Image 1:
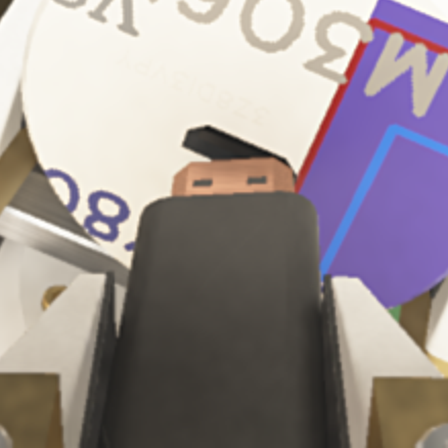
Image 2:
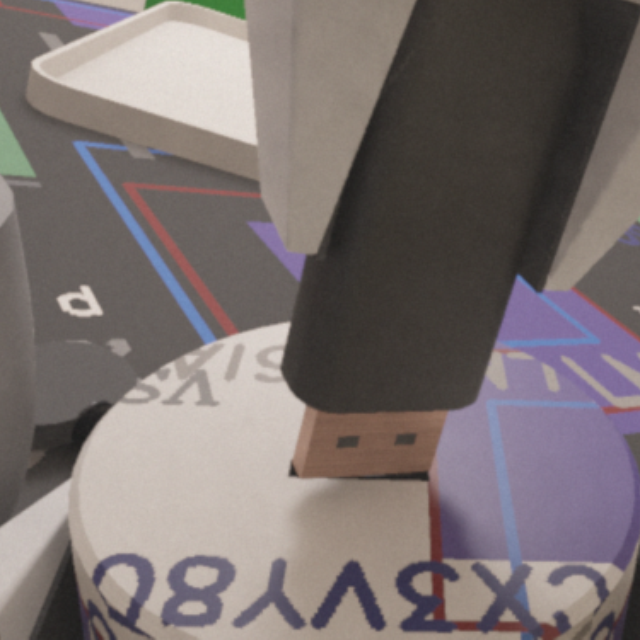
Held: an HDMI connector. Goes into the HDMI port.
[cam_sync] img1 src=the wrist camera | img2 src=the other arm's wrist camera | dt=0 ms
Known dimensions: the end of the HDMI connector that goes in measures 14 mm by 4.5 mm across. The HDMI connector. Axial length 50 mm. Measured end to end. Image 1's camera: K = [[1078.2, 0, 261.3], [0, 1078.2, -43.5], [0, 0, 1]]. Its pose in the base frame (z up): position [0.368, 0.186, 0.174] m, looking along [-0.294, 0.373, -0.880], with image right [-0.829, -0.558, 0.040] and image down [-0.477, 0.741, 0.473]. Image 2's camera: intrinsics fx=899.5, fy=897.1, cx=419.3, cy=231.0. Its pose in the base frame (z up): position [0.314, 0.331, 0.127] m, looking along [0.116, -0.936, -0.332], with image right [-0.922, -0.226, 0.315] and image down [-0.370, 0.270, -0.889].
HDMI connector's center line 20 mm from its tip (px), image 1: (224, 298)
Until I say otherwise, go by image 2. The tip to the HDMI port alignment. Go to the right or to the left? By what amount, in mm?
0.1 mm right
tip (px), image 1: (233, 174)
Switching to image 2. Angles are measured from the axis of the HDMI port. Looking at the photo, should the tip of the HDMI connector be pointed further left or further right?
It should be pointed further right.
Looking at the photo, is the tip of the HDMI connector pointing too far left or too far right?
It's pointing too far left.
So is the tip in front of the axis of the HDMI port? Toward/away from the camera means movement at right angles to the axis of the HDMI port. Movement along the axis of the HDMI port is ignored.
yes
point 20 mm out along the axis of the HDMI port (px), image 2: (364, 290)
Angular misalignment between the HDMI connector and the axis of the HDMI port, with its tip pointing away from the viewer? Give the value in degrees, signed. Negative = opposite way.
-2
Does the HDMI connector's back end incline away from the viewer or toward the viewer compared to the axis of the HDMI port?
away
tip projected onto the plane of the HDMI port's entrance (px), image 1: (236, 166)
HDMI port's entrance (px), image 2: (359, 464)
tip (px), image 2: (359, 462)
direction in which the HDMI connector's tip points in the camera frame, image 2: [-0.25, 0.91, 0.33]
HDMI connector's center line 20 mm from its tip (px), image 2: (408, 284)
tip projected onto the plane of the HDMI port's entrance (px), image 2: (358, 475)
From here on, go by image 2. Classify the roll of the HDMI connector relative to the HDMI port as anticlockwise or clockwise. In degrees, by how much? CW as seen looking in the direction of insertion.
23° anticlockwise
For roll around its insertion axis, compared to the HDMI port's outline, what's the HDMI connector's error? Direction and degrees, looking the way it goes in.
Counterclockwise 23°
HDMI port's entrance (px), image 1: (241, 156)
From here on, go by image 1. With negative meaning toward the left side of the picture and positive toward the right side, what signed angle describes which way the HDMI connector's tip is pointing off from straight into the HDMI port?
-12°
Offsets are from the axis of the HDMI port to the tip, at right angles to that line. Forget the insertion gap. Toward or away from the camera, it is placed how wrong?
Too far away from the camera
